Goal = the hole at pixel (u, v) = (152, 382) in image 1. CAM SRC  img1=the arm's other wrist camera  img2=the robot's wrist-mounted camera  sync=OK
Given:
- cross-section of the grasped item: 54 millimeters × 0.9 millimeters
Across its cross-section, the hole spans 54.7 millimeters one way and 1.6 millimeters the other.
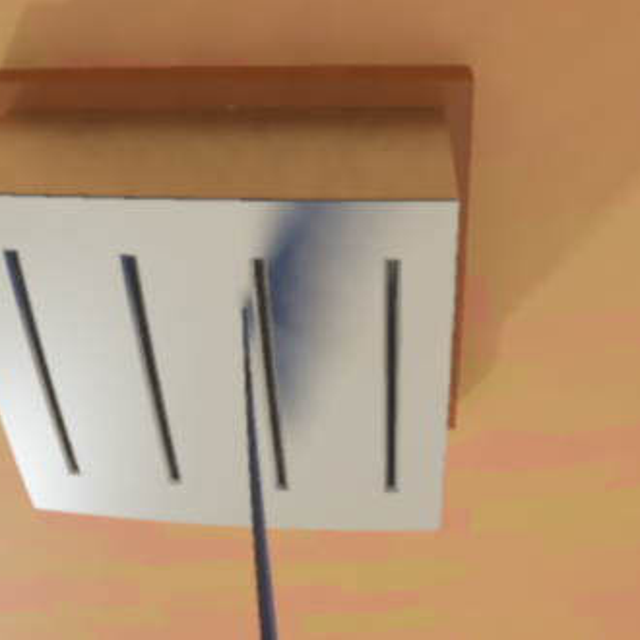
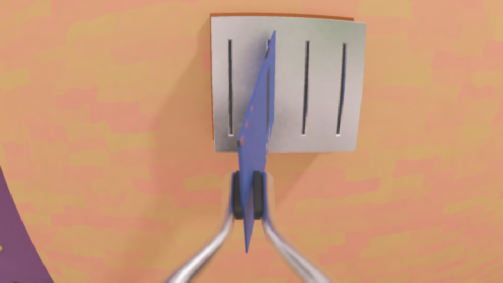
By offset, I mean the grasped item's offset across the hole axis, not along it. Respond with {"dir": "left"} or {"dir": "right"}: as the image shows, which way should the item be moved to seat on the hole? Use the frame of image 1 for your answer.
{"dir": "left"}

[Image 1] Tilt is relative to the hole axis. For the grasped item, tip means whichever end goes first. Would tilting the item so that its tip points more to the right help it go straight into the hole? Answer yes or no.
yes

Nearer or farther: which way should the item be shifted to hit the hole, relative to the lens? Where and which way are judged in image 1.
Nearer

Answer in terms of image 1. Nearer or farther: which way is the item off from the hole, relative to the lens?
Farther

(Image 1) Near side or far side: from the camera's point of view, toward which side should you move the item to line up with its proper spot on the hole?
Near side

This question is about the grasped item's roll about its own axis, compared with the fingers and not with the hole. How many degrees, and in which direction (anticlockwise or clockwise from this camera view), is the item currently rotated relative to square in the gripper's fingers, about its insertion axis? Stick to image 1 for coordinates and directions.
2°, anticlockwise

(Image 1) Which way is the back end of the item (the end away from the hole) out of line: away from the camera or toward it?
Toward it
